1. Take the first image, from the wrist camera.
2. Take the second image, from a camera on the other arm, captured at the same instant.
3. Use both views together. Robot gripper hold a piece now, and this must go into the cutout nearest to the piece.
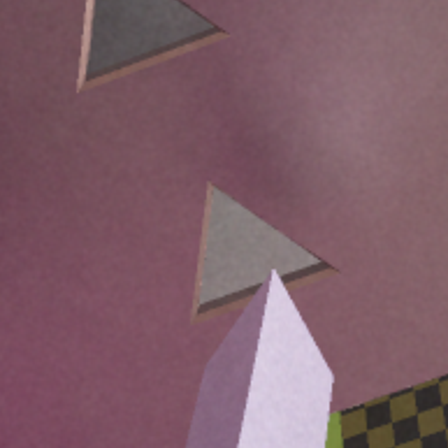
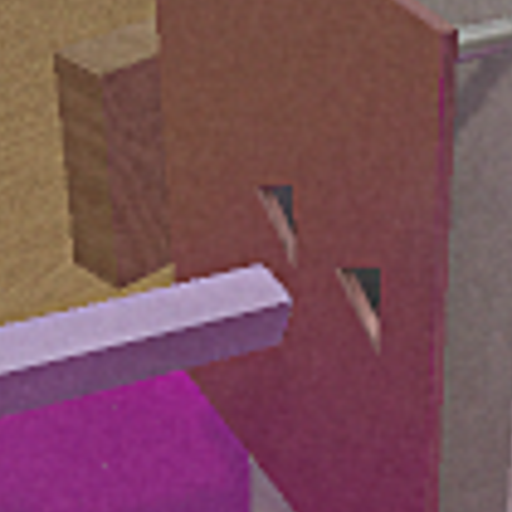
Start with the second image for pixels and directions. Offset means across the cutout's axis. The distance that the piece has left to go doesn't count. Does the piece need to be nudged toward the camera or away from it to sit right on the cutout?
Away from it
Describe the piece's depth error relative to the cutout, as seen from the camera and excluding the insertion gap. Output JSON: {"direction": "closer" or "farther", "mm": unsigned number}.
{"direction": "closer", "mm": 3}
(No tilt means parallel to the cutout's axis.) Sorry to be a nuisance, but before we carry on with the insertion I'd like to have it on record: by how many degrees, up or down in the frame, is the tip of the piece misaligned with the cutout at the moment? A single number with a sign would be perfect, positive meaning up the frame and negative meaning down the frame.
-3°
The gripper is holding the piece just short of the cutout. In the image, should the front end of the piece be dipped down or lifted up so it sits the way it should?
up
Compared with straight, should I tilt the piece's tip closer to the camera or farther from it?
Farther from the camera.
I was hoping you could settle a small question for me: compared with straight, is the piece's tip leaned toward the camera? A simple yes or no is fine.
Yes
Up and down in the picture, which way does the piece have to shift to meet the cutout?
Down
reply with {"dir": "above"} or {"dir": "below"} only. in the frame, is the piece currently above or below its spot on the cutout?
{"dir": "above"}
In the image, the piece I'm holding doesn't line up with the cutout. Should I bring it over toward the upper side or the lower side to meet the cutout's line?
lower
